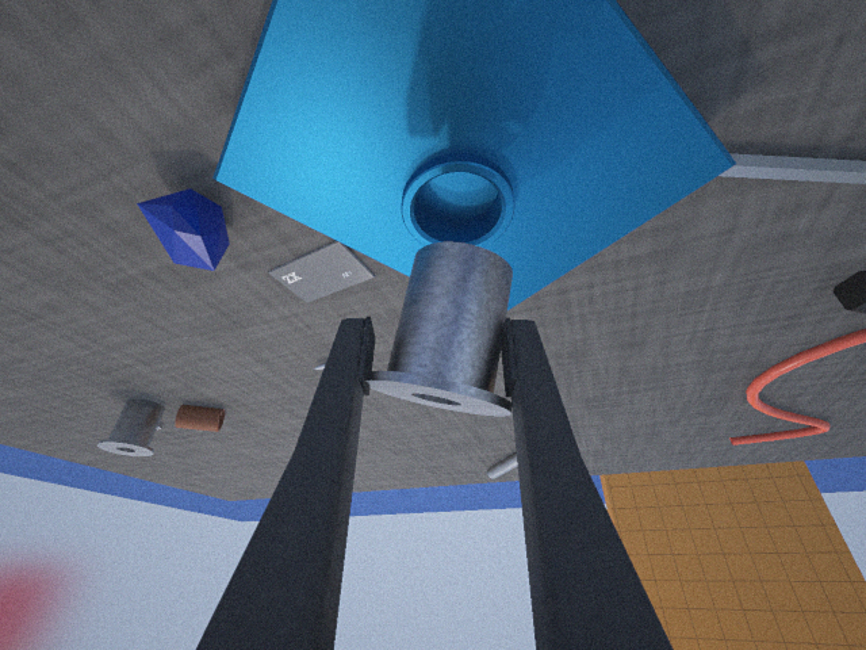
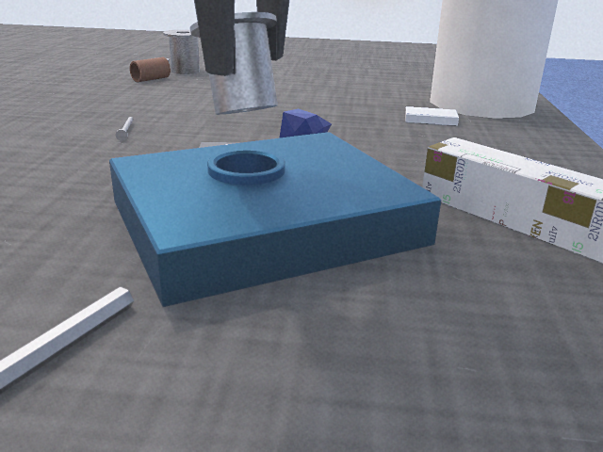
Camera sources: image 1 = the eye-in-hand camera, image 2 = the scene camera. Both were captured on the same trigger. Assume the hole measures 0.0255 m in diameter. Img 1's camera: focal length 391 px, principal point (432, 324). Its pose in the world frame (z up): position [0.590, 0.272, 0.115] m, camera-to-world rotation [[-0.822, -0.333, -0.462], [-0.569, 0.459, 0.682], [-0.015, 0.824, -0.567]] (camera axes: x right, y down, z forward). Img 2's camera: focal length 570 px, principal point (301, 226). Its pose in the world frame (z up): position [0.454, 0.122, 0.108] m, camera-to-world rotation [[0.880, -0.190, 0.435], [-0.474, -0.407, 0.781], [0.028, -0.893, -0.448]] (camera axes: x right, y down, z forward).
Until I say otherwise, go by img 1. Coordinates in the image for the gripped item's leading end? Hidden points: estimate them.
(463, 268)

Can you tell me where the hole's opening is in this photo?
(457, 213)

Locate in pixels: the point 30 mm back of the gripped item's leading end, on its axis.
(439, 384)

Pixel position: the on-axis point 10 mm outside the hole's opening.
(458, 237)

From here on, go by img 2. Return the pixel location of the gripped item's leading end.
(246, 110)

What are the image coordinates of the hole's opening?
(246, 161)

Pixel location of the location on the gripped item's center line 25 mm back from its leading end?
(236, 45)

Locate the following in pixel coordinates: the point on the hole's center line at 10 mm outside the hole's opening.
(246, 138)

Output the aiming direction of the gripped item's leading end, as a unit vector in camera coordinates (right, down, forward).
[0.14, 0.98, 0.15]

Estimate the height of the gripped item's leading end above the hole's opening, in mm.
22.2 mm

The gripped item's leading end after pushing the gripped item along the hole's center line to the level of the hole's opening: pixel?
(247, 162)

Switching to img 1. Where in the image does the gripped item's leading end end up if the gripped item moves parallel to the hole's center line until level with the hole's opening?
(460, 210)

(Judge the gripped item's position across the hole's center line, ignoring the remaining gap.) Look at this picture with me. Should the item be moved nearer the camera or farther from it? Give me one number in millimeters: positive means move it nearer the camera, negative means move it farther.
-0.9 mm

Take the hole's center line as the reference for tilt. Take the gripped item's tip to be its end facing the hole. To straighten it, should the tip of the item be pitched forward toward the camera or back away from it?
The tip should be pitched back away from the camera.

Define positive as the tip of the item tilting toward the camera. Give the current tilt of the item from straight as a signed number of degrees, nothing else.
16

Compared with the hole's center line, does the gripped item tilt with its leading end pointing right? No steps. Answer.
yes

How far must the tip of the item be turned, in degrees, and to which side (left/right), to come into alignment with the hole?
12 degrees, left
